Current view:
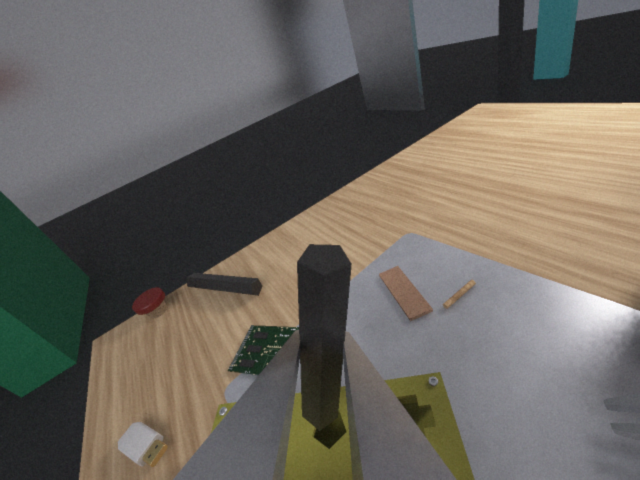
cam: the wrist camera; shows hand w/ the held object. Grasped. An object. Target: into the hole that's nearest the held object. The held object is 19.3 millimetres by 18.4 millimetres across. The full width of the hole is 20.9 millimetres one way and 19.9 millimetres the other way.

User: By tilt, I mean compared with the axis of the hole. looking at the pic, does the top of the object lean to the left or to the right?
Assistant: right
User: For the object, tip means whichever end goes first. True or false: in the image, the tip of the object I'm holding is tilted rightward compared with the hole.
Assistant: False
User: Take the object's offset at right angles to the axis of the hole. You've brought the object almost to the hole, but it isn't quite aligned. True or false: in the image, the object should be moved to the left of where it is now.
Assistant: True
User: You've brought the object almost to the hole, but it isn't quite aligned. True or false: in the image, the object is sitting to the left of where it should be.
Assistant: False
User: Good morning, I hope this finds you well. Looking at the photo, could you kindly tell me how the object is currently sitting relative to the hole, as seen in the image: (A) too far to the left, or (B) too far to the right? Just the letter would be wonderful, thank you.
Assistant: B
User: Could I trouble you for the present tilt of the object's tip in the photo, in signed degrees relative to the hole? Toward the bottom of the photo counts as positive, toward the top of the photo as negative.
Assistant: +2°
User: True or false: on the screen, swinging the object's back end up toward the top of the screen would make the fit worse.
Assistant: True
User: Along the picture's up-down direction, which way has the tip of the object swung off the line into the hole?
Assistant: Downward
